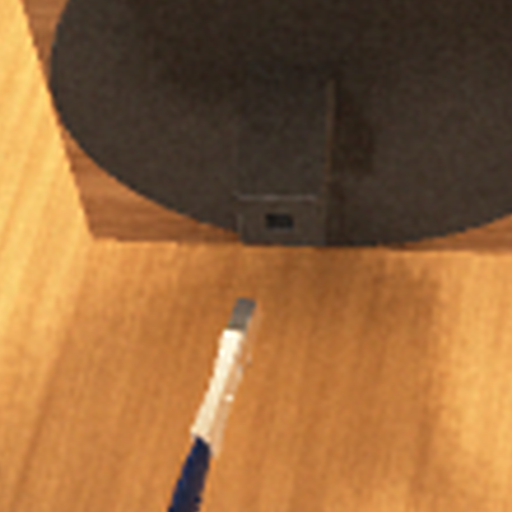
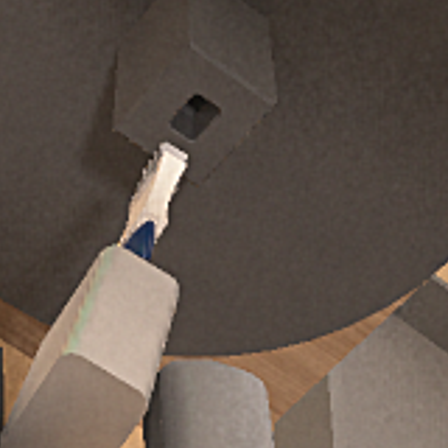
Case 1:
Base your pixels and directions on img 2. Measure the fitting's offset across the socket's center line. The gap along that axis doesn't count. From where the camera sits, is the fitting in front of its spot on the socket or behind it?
in front
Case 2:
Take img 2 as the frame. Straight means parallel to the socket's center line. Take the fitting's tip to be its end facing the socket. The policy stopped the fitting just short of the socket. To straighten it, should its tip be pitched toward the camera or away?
Its tip should be pitched toward the camera.
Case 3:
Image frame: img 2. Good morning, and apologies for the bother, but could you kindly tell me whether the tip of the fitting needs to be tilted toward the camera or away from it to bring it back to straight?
Toward
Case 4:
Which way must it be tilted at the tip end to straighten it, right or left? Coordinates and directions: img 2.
left
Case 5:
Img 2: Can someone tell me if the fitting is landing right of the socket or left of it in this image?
It's landing left of it.
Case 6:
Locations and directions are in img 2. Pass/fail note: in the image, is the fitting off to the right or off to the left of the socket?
Off to the left
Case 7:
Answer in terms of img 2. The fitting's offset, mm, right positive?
-2.6 mm
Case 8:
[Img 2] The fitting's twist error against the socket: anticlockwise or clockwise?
The twist error is anticlockwise.
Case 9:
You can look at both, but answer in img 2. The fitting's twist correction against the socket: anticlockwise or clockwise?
The twist correction is clockwise.
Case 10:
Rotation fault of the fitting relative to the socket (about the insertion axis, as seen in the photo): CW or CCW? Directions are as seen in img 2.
CCW
